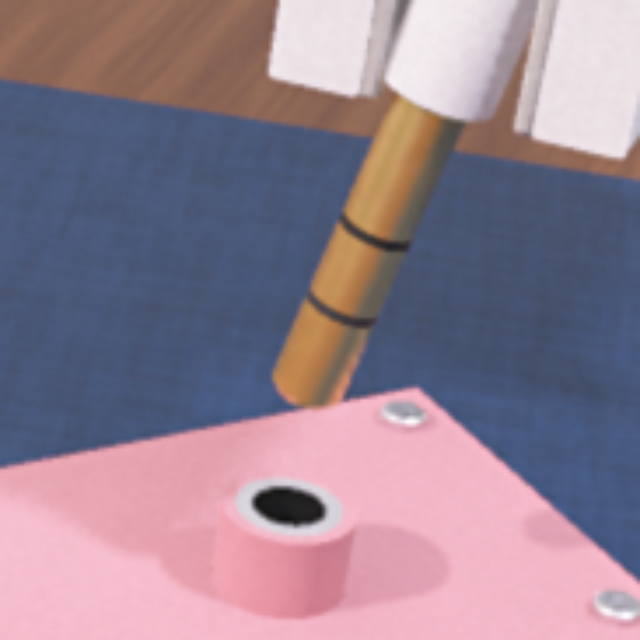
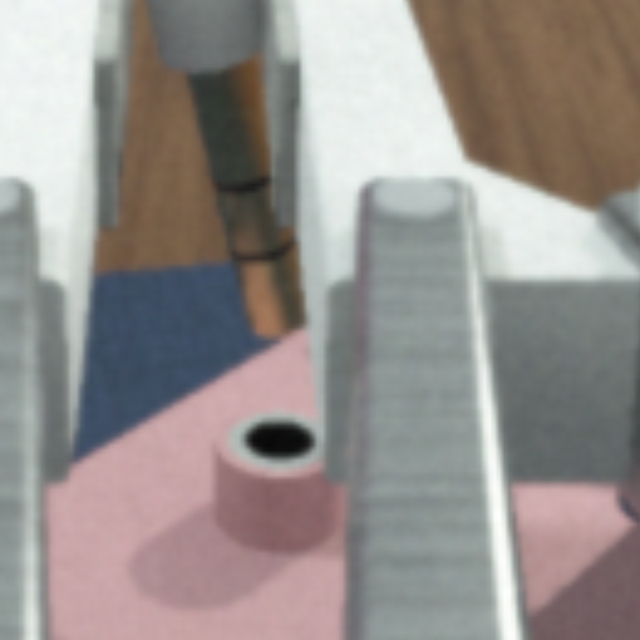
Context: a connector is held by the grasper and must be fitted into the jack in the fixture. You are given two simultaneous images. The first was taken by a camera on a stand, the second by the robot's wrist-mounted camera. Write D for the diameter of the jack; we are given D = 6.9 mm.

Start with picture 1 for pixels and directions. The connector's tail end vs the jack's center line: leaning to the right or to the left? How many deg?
right, 13 degrees
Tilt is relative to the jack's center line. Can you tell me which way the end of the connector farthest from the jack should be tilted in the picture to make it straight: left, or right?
Left
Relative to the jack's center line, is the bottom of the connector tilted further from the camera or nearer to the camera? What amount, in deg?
nearer, 4 degrees
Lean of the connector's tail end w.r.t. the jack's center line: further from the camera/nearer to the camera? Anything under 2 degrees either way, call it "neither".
further
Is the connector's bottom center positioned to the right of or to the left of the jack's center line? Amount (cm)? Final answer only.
left, 0.04 cm
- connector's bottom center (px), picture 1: (302,396)
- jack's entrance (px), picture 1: (289,506)
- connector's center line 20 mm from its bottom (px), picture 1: (390,196)
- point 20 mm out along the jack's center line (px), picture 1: (320,309)
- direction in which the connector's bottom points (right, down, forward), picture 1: [-0.32, 0.80, 0.50]
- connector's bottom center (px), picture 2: (282,323)
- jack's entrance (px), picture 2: (279,440)
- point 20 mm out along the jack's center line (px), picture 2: (281,248)
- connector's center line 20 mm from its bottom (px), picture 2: (238,141)
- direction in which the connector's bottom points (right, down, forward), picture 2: [0.22, 0.91, 0.36]
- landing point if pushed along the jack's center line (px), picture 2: (280,434)
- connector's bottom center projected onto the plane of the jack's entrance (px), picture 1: (284,511)
